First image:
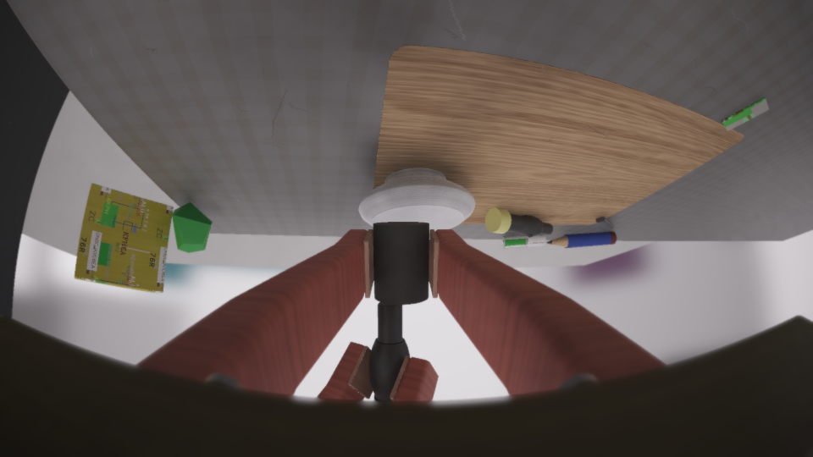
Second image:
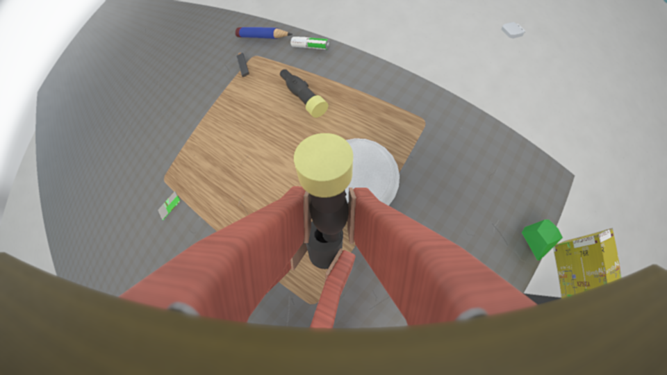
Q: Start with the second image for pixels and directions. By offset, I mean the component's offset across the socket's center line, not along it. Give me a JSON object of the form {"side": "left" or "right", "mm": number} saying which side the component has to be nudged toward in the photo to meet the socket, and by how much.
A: {"side": "left", "mm": 5}
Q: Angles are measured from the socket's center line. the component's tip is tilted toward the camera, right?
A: no
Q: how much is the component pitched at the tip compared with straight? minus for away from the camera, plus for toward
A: -5°
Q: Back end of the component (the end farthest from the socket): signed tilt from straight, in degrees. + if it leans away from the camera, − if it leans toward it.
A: -5°
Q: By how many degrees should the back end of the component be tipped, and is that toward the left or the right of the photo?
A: 2°, toward the right.
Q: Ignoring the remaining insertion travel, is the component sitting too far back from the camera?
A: No.
